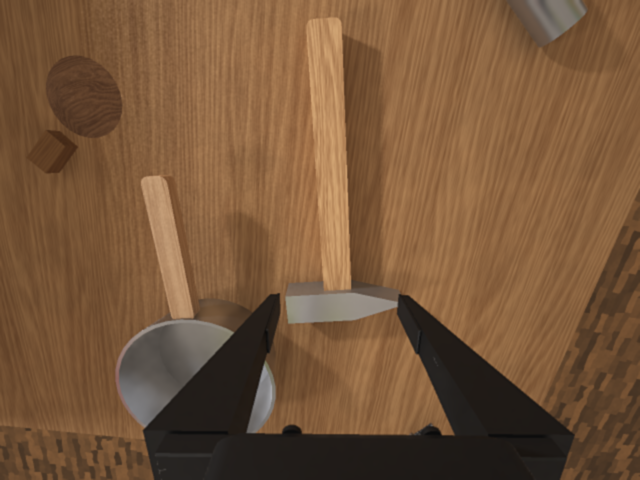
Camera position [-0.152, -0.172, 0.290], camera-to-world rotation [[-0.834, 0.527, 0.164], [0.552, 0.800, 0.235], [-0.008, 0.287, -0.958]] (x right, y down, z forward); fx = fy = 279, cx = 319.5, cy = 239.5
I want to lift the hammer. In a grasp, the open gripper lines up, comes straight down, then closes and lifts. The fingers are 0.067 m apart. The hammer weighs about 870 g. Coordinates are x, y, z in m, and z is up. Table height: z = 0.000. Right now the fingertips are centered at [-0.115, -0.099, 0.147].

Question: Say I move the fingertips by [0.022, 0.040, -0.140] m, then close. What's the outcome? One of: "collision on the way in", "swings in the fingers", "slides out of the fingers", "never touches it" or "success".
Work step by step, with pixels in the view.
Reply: Open fingertips: [303, 276] and [364, 276]
Their height above the table: 0.008 m
Way in: clear.
The fingers overlap it by 0.016 m from their tips.
Width at the pads: 0.029 m
Once gripped, the pads press on it head-on.
Weight: about 870 g
Center of mass: [333, 287], 0.010 m horizontally from the middle of where it's gripped
The pads can hold that.
Answer: success

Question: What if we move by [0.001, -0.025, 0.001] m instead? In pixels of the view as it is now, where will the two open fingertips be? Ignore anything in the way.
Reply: [251, 270] and [374, 271]

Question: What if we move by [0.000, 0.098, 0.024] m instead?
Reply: [374, 451] and [491, 452]
